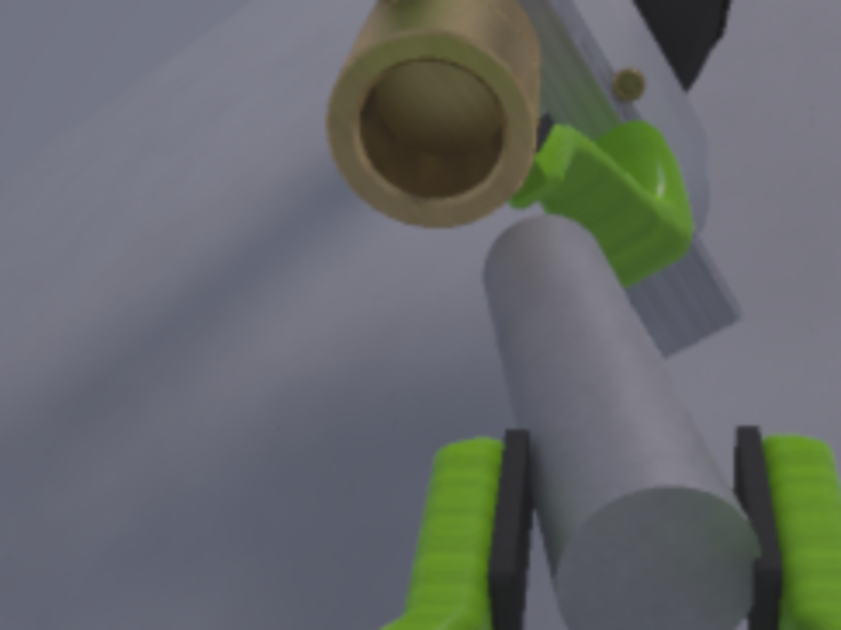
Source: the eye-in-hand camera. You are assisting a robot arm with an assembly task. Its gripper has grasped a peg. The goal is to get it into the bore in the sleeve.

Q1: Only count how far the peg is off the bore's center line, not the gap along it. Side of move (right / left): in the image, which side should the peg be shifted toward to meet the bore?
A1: Left

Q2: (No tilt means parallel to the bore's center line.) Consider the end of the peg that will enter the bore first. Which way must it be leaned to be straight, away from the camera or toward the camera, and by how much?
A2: Toward the camera, 10°

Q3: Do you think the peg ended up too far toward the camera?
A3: No

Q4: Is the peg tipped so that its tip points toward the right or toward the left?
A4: Its tip points toward the left.

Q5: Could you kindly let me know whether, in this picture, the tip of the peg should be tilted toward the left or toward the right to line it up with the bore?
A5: The tip should be tilted toward the right.
